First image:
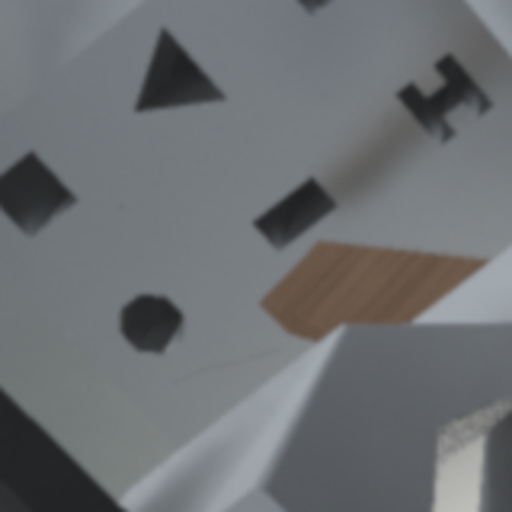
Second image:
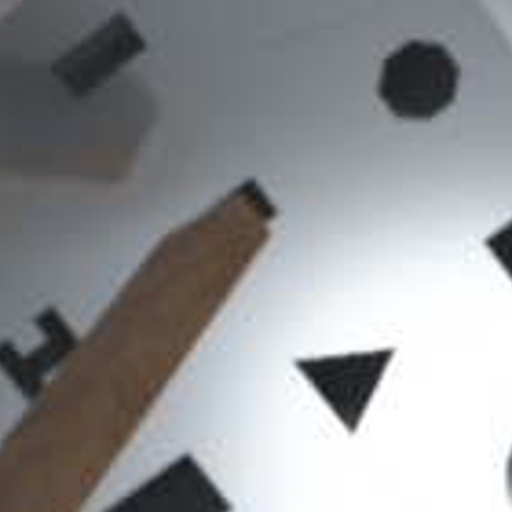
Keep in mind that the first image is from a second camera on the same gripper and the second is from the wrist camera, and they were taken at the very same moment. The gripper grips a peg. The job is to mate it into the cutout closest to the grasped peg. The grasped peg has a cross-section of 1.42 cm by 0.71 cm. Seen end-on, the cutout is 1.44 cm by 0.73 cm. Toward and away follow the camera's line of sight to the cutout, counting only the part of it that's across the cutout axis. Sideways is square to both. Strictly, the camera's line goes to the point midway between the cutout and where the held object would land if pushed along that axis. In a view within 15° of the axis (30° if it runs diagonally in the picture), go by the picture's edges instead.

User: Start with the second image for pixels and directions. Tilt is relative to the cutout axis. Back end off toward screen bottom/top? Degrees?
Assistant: Toward screen bottom, 17°
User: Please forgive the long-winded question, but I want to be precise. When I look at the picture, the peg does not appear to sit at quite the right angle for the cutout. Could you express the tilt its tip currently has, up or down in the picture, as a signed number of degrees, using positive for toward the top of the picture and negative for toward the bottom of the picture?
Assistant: +17°
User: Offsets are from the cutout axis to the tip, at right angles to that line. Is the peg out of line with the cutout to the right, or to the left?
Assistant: left
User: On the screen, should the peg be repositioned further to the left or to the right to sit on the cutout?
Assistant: It should be repositioned further to the right.
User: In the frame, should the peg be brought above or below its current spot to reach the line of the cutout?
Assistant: Below
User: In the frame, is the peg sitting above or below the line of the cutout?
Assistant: Above
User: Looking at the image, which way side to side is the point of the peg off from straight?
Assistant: Right
